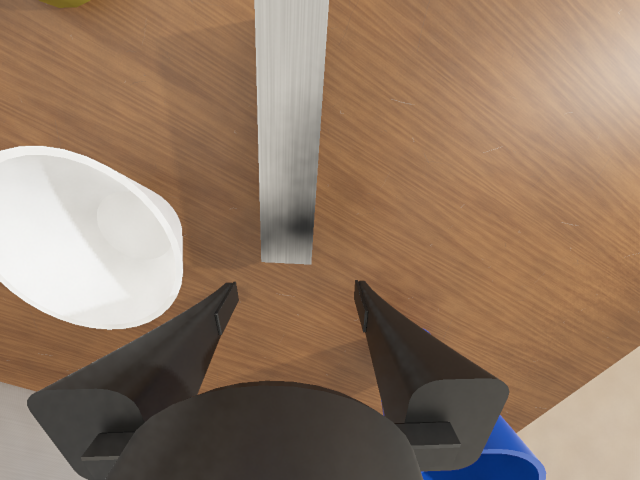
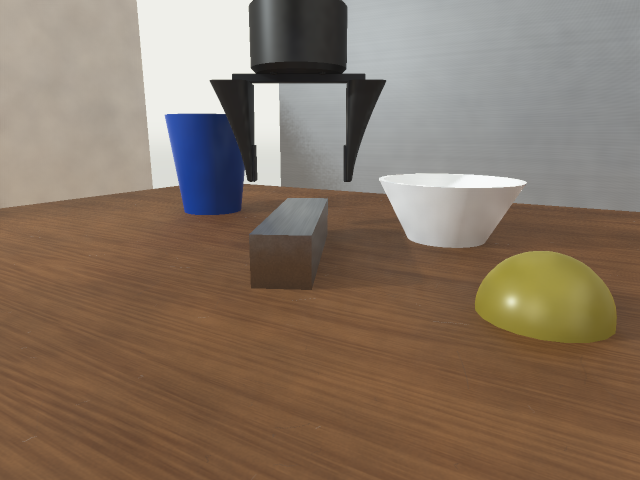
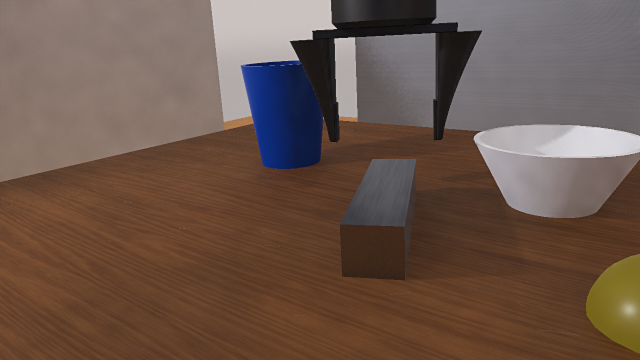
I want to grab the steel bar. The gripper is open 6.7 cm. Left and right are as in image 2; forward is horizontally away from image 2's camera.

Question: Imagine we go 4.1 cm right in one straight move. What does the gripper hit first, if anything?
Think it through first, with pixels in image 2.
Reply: Path of the gripper's tip: (299, 181) to (353, 181)
Height above the table: 3.8 cm to 3.8 cm
After 2.3 cm, a finger hits the bowl at (383, 176).
Answer: The bowl
